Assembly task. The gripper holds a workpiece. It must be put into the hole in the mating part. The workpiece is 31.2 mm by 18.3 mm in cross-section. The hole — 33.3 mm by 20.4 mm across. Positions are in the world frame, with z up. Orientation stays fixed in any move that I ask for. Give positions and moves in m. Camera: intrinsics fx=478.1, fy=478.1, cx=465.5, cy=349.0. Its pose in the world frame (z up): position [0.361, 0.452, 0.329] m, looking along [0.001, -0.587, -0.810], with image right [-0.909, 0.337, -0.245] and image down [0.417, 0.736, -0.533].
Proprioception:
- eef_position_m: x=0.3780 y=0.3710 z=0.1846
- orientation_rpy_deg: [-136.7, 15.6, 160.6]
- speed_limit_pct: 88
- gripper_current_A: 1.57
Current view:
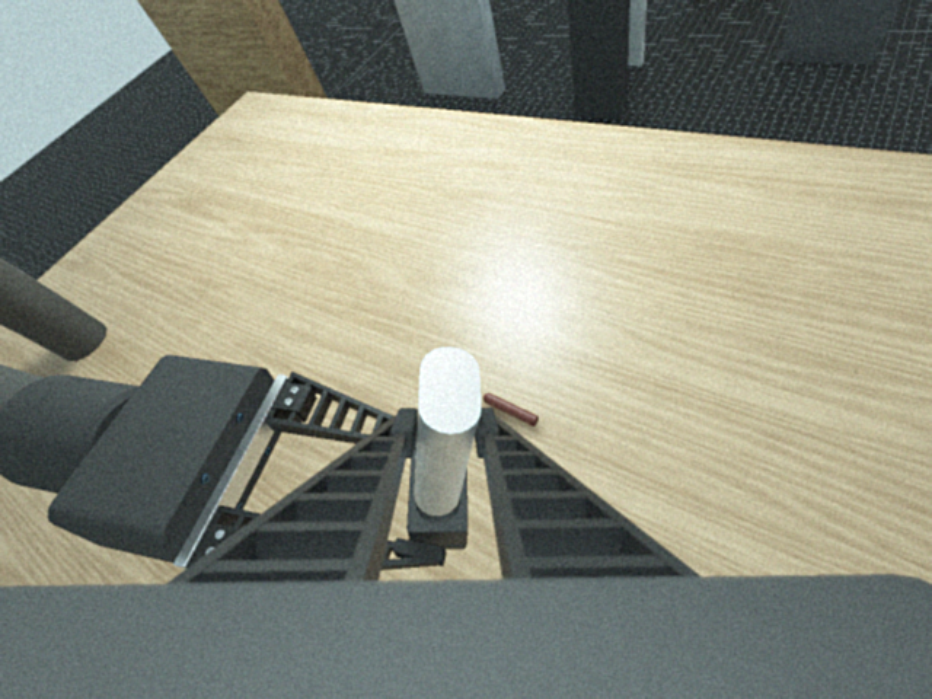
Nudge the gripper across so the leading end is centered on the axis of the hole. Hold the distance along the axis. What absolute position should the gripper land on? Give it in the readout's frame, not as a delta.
x=0.3759 y=0.3633 z=0.1840
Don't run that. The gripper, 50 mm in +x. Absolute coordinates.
x=0.4280 y=0.3710 z=0.1846
